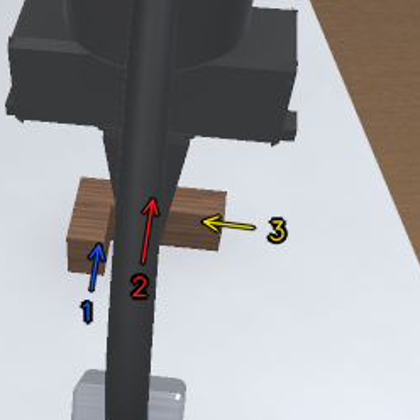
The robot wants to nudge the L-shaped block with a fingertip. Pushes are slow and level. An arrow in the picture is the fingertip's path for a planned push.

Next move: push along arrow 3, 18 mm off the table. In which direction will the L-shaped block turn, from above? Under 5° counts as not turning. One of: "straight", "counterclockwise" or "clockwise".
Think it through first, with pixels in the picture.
The push goes from (253, 227) to (204, 221).
In the picture, it goes mostly left.
The center of mass is at (134, 220). Projected to the push's height, it's at (135, 213).
The push's line passes through the center of mass.
Pushing left, through the center of mass, slides it with almost no turn.
Answer: straight
